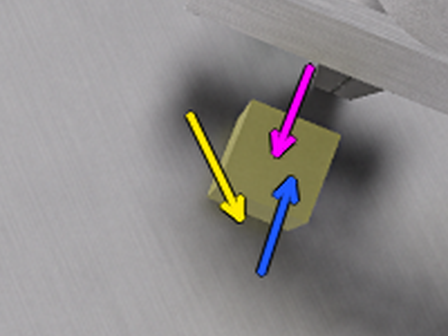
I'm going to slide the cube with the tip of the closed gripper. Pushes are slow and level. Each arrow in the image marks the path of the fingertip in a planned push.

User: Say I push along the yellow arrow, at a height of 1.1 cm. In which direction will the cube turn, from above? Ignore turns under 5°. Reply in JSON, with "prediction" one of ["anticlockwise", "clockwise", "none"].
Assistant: {"prediction": "anticlockwise"}
